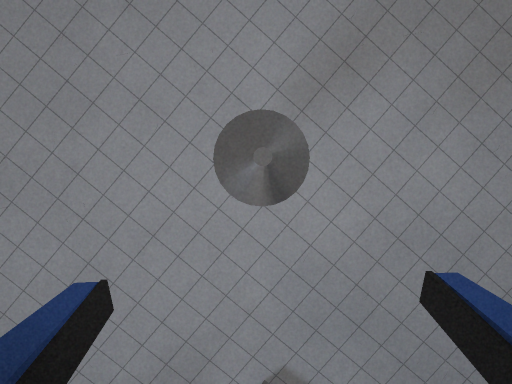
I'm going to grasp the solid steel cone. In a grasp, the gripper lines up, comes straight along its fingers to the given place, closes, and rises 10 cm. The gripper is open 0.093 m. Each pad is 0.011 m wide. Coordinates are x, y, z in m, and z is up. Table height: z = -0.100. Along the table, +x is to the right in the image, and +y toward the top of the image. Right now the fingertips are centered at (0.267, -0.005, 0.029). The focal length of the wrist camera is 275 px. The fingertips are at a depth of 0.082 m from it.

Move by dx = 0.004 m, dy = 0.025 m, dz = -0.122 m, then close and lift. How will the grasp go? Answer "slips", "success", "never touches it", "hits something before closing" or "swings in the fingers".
slips

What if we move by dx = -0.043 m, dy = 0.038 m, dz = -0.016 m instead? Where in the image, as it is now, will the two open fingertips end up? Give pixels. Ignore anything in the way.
(5, 167) and (276, 162)

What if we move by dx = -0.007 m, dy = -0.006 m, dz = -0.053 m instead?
(152, 260) and (340, 255)
